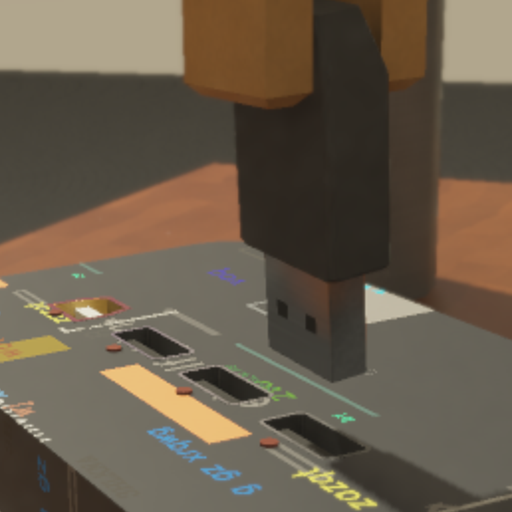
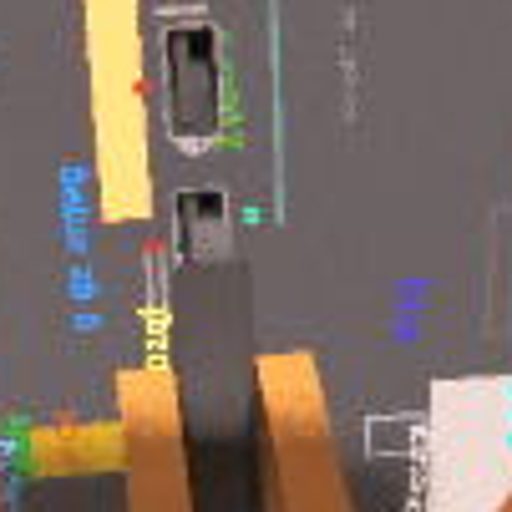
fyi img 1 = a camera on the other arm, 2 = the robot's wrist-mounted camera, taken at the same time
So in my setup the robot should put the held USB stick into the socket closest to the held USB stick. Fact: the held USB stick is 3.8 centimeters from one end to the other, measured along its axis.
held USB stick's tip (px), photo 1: (316, 360)
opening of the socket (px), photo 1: (313, 435)
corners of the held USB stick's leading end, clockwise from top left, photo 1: (267, 348), (302, 337), (368, 373), (331, 384)
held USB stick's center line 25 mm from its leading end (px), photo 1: (308, 132)
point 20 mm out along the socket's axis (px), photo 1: (314, 255)
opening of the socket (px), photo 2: (201, 241)
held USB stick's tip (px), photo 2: (216, 267)
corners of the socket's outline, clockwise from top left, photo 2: (174, 192), (222, 188), (227, 289), (181, 292)
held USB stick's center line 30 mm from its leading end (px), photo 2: (220, 437)
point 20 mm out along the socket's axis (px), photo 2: (218, 331)
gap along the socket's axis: 8.1 mm
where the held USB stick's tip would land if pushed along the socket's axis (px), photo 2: (209, 233)
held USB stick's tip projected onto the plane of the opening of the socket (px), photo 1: (316, 430)
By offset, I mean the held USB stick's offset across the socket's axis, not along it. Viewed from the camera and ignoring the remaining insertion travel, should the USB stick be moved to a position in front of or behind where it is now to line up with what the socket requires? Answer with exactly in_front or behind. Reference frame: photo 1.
in_front
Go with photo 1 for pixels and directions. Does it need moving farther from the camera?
No.
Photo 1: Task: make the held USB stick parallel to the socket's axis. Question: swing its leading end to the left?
yes
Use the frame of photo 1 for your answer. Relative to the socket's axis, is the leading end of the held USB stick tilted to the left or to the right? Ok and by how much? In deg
right, 2°
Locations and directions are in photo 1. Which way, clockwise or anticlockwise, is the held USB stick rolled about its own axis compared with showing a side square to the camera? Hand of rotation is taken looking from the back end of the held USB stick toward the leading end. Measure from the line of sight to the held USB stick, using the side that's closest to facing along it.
anticlockwise
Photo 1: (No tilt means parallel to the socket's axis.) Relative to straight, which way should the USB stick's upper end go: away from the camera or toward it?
Its upper end should go away from the camera.
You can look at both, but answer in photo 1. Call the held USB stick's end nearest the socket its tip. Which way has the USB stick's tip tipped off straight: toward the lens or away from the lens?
Away from the lens, by 6°.
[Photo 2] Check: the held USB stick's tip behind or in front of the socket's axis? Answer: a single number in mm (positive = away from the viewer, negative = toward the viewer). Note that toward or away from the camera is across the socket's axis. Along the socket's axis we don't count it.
-0.8
